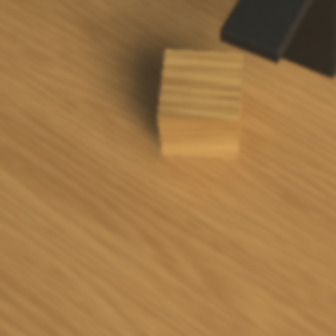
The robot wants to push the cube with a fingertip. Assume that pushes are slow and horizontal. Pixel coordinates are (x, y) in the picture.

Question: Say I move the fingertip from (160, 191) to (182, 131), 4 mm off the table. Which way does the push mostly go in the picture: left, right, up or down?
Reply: up

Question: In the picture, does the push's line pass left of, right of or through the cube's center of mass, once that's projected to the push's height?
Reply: Left of it

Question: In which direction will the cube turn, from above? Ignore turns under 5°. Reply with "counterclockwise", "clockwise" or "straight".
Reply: clockwise
